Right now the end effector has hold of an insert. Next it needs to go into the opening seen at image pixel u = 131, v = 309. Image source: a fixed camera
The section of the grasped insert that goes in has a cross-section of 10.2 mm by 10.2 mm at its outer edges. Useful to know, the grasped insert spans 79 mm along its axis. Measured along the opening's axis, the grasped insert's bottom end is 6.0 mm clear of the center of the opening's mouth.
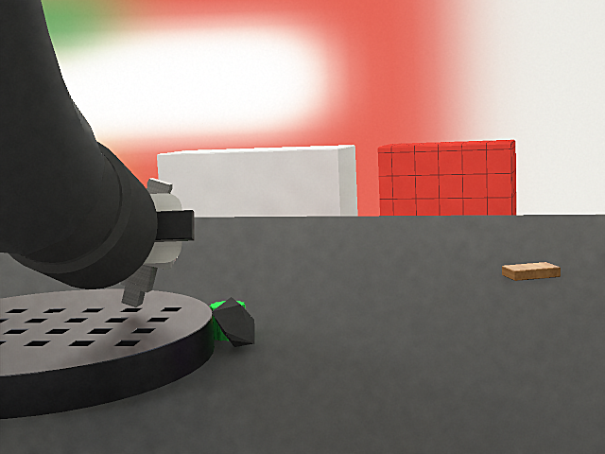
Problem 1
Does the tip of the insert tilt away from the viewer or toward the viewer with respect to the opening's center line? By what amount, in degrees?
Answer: Away, 7°

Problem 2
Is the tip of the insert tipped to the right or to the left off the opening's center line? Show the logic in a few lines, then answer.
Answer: Tip at (131, 303)
50 mm back along its center line: (150, 227)
If it were straight, that would be at (125, 224)
The difference has a component of 23.7 px to the right
At about 1.66 px/mm, that's 23.7 / 1.66 = 14.3 mm
Its top leans asin(14.3 / 50) = 17° that way, so its tip points to the left
Final answer: Left
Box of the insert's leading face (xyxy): [121, 299, 141, 307]
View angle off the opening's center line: 77°
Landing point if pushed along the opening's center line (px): (132, 313)
